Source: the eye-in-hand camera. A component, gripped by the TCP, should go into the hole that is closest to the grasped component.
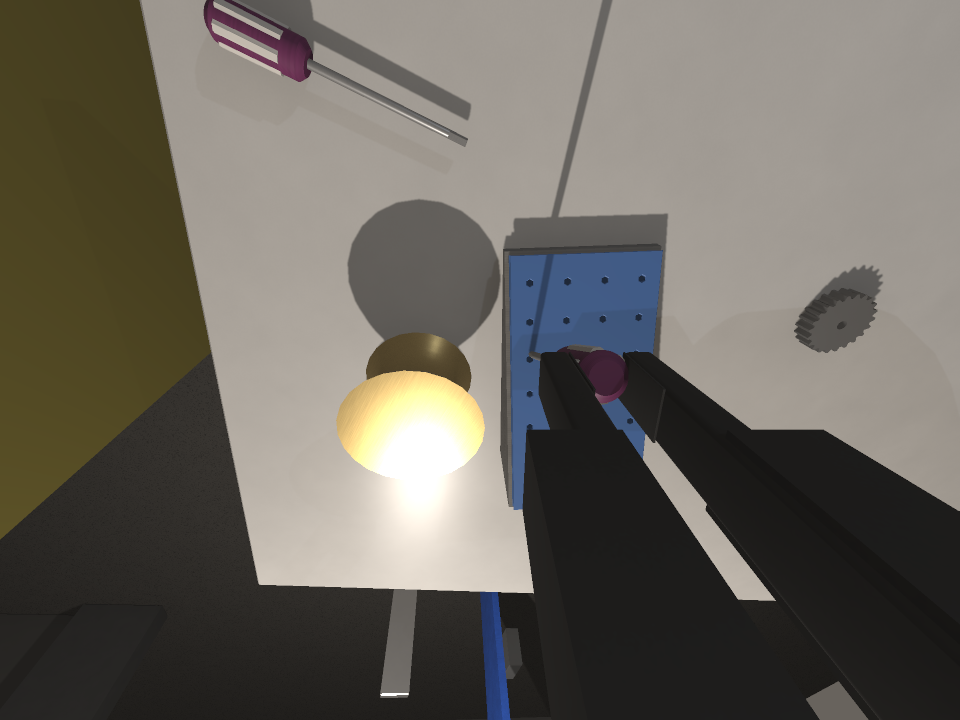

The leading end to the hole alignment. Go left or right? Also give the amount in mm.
1 mm left
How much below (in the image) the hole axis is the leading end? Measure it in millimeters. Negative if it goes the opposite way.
-3
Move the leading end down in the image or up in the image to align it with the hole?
Down
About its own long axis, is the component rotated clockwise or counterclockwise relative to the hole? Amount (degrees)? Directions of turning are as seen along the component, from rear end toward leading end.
Hard to tell from this view: probably between 9° clockwise and 29° counterclockwise. I'd look again from closer, or from another side.
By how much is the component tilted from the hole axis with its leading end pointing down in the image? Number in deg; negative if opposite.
11
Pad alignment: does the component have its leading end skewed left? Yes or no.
Yes
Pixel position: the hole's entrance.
(529, 359)
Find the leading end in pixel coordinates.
(531, 354)
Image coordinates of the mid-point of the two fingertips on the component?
(594, 374)
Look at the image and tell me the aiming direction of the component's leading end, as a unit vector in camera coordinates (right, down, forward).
[-0.06, -0.07, 1.00]
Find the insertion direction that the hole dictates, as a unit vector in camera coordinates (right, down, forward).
[-0.06, -0.26, 0.96]
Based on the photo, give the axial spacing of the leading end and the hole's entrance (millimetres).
1
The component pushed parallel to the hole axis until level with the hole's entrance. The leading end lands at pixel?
(531, 354)
